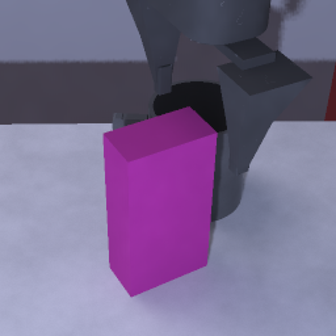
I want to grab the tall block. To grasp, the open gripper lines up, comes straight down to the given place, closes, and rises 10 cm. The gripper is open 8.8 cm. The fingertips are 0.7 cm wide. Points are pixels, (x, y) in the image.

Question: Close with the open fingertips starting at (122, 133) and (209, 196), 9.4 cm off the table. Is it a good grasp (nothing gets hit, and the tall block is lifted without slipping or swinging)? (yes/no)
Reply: yes
